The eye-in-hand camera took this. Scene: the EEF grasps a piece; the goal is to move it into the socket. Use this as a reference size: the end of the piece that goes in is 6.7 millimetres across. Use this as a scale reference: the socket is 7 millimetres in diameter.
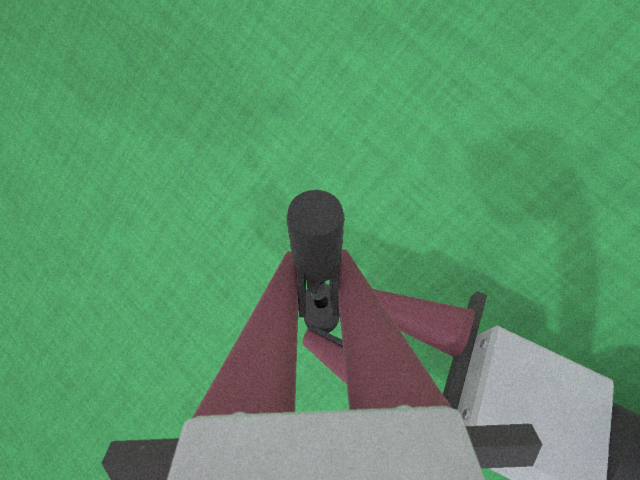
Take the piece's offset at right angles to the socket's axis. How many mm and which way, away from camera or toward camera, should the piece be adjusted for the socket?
1.3 mm away from the camera.

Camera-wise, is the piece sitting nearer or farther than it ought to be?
nearer

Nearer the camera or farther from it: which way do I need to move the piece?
Farther from it.

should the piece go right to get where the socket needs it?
yes

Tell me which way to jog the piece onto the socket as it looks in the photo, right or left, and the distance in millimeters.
Right, 1.3 millimeters

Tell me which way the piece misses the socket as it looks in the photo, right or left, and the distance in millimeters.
Left, 1.3 millimeters
